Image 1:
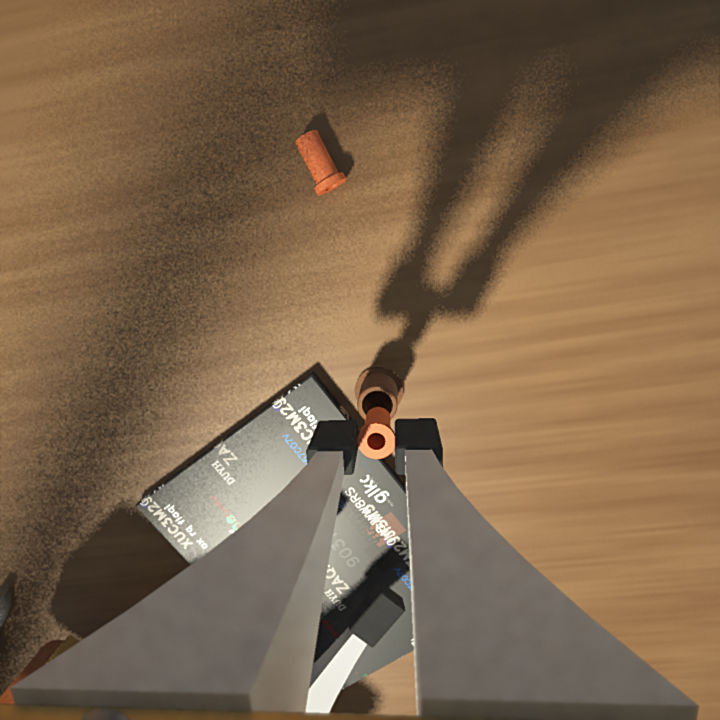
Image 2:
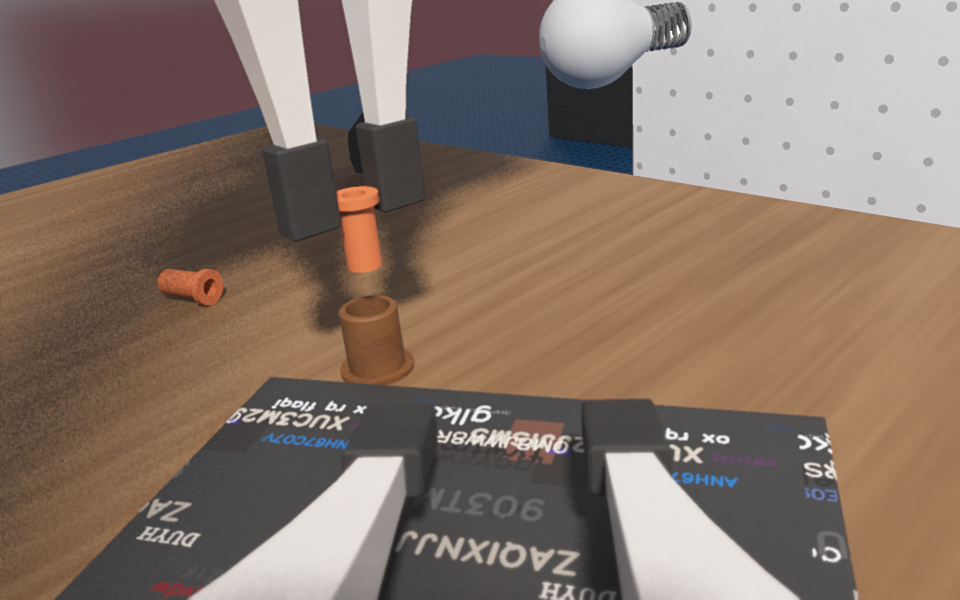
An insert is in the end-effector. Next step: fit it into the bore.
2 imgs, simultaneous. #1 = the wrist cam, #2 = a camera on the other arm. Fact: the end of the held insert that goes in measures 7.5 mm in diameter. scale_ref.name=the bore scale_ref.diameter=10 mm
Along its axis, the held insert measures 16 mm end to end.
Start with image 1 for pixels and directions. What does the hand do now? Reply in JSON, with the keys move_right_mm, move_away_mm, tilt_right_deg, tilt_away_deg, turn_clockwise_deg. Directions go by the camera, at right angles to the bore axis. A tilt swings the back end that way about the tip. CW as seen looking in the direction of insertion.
{"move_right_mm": -0.7, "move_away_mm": -0.6, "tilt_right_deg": 0, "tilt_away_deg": 0, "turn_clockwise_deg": 0}
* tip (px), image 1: [378, 418]
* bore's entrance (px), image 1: [377, 405]
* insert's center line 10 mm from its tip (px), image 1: [377, 432]
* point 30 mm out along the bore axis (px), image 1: [373, 444]
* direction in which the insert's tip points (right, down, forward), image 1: [0.07, -0.25, 0.97]
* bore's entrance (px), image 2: [367, 307]
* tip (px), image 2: [365, 265]
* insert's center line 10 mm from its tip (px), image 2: [358, 222]
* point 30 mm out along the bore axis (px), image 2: [346, 176]
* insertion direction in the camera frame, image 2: [0.09, 0.90, 0.42]
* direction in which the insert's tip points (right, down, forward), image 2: [0.09, 0.90, 0.42]
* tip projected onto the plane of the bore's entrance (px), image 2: [371, 307]
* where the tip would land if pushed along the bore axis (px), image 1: [379, 407]
